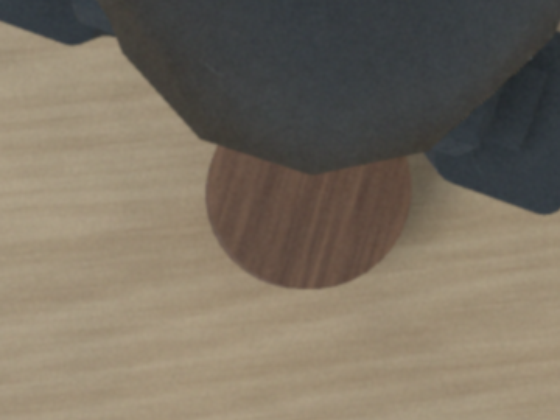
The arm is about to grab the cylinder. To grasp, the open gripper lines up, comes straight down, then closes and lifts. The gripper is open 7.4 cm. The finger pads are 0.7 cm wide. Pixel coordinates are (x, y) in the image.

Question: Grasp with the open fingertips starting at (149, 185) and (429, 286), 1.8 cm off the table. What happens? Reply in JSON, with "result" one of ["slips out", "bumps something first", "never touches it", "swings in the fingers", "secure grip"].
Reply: {"result": "secure grip"}
